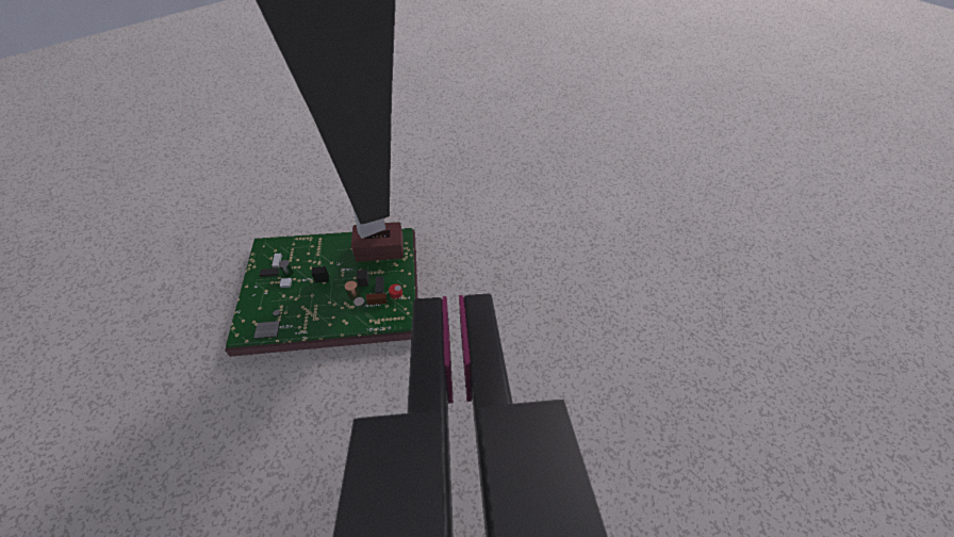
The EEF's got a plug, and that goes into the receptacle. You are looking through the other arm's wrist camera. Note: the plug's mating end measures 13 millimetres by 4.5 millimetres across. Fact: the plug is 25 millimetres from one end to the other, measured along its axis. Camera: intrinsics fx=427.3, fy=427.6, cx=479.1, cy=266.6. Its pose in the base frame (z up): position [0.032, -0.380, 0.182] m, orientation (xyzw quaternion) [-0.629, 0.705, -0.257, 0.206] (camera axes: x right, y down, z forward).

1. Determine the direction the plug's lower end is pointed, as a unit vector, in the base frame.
[-0.03, 0.04, -1.00]

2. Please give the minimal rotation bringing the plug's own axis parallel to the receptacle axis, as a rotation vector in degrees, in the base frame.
[-2, -2, 0]

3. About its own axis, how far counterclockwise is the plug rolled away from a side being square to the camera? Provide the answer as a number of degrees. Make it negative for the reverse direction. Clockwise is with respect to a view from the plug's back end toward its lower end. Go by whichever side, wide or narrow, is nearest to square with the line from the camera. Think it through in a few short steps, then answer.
Across its lower end, its midline runs from (359, 236) to (383, 226)
Square to the camera, that would run from (358, 233) to (385, 229)
So it's rolled about 19° counterclockwise
Answer: 19

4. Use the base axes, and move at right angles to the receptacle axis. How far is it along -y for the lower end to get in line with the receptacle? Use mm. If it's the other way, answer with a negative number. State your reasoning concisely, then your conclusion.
Move right ≈ 1.9 mm, along [0.19, -0.98, 0.00]
Move farther from the camera ≈ -0.8 mm, along [0.98, 0.19, 0.00]
y: 1.9 × -0.98 + -0.8 × 0.19 = -2.0 mm
Answer: 2.0

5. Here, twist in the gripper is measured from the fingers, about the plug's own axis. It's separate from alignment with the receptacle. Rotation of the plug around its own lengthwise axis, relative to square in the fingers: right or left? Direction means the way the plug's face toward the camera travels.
Right

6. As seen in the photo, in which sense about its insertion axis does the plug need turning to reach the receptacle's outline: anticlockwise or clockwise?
clockwise

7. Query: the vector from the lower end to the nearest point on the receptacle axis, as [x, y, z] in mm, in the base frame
[-0.4, -2.0, 0.0]

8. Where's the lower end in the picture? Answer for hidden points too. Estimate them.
(372, 231)

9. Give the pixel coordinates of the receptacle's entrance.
(376, 234)

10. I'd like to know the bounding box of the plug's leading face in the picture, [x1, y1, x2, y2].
[358, 224, 385, 238]

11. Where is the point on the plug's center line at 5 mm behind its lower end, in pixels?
(370, 224)

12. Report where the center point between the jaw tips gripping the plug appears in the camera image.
(370, 211)

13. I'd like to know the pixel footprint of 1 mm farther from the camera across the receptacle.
1.4

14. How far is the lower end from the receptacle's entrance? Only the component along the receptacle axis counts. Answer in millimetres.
2.1 mm

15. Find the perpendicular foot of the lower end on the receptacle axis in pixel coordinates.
(375, 231)

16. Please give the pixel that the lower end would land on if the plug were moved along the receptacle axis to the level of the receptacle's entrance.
(372, 234)
